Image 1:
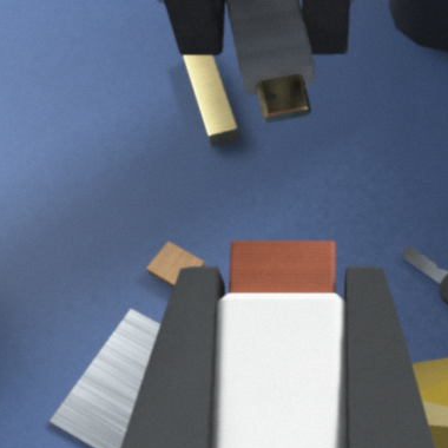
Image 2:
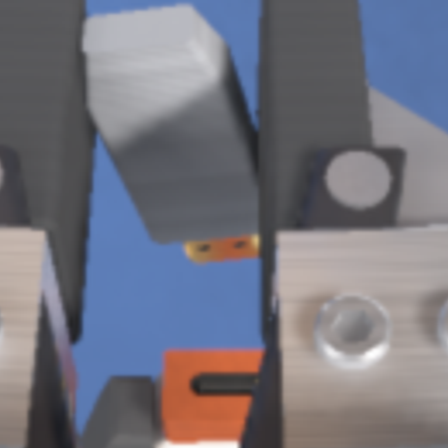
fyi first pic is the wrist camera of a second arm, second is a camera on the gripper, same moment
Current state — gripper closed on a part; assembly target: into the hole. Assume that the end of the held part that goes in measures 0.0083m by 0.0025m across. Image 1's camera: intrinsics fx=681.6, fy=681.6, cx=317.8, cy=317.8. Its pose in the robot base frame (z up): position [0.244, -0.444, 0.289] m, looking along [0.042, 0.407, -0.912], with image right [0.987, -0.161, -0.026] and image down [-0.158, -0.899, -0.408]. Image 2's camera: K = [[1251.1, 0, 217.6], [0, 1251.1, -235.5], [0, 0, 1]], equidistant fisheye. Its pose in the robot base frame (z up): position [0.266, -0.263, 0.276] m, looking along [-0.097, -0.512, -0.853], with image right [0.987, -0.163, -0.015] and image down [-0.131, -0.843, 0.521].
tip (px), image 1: (287, 116)
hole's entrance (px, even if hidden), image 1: (284, 253)
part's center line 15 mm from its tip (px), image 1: (271, 42)
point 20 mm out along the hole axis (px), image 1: (285, 136)
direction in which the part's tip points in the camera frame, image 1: [0.20, 0.94, -0.29]
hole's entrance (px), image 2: (227, 384)
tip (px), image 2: (228, 251)
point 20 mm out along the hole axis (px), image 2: (228, 312)
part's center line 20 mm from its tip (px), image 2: (184, 145)
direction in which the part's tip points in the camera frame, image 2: [0.20, 0.77, 0.61]
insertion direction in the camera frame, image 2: [0.00, 0.78, 0.63]
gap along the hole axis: 26.4 mm
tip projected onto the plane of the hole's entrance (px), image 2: (226, 355)
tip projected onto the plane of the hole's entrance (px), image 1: (285, 263)
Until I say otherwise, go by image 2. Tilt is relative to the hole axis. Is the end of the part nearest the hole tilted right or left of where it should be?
right
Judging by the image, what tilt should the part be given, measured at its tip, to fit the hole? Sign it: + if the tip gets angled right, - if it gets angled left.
-12°
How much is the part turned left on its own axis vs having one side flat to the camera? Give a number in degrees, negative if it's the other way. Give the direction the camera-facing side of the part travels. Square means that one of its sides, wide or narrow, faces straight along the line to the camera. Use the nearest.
19
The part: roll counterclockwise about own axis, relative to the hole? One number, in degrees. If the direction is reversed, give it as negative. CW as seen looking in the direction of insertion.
-1
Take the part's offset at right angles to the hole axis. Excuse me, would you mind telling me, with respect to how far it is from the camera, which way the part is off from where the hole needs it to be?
Too far from the camera
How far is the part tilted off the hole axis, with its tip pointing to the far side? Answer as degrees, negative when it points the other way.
0
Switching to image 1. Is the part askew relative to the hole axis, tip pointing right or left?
right
